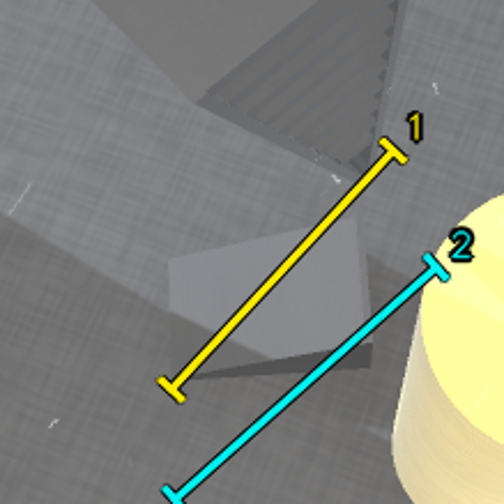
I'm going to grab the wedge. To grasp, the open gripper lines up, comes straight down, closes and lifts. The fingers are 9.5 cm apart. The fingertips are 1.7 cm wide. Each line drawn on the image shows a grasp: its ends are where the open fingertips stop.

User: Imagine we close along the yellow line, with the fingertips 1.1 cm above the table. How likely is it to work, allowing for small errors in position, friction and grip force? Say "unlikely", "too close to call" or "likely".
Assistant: unlikely
